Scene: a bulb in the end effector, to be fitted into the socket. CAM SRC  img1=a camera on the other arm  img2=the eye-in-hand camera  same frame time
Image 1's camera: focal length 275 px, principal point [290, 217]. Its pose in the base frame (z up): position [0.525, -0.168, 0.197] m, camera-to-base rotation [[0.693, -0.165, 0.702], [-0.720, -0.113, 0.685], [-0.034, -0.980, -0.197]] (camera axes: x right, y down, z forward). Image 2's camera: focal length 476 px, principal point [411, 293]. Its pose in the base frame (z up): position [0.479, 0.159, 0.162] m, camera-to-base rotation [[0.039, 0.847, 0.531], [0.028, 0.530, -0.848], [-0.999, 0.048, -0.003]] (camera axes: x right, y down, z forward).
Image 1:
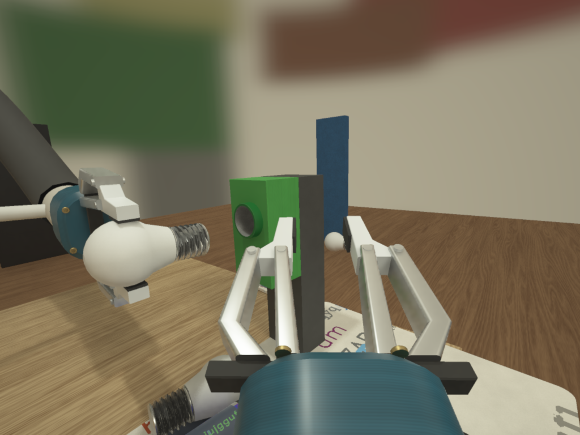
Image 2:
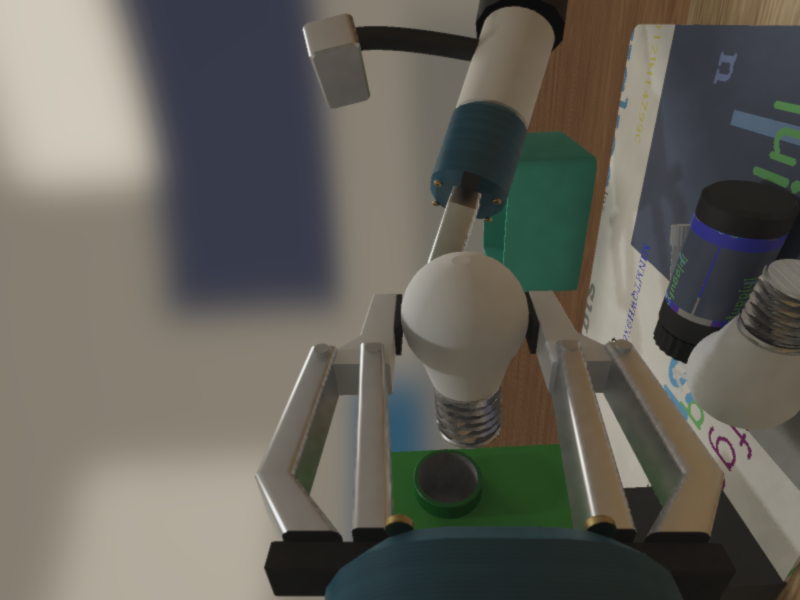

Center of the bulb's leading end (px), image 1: [202, 239]
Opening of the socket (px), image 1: [244, 221]
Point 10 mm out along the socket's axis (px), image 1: [234, 223]
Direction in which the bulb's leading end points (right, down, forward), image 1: [0.69, -0.11, 0.71]
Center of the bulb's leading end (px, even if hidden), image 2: [469, 424]
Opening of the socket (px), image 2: [447, 476]
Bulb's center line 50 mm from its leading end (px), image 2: [464, 323]
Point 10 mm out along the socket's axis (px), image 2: [447, 461]
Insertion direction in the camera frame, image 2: [0.04, 0.85, 0.53]
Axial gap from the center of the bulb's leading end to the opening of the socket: 38 mm
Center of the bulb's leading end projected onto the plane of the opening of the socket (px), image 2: [467, 484]
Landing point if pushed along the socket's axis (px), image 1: [241, 229]

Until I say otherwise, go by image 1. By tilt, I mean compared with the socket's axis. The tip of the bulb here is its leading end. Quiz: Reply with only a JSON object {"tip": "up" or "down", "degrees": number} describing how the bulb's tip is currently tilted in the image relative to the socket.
{"tip": "down", "degrees": 3}

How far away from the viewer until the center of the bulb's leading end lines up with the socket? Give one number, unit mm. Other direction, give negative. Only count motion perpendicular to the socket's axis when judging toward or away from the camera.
-7

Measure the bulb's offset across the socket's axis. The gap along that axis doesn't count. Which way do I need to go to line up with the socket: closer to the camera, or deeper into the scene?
Closer to the camera.

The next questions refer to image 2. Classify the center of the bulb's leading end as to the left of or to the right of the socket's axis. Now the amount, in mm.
Right, 9 mm
